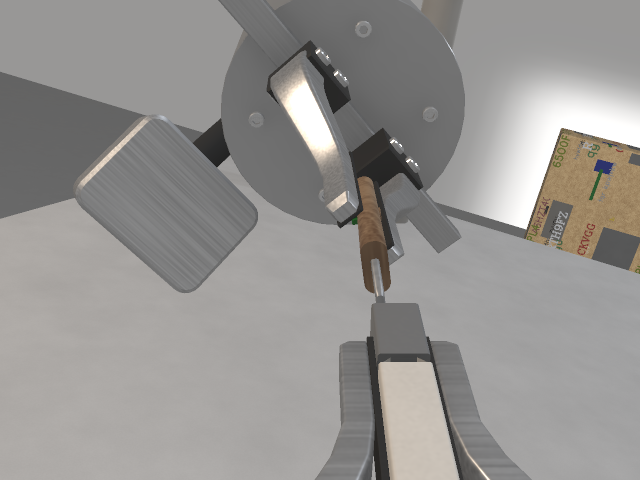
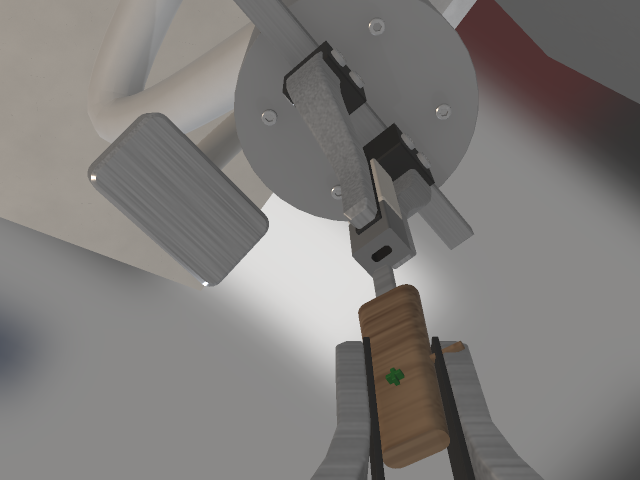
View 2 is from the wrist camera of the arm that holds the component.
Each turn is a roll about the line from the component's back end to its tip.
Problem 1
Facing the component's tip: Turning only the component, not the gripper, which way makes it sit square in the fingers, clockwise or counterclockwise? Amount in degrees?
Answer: 32° counterclockwise
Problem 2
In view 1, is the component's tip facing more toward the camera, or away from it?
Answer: toward
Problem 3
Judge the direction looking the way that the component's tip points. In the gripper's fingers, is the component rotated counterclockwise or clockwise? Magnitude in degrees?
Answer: 32° counterclockwise
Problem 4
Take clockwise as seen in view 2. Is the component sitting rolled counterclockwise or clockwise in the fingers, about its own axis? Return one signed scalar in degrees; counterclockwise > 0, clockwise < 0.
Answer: 32
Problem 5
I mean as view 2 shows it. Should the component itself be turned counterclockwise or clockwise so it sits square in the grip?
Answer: clockwise
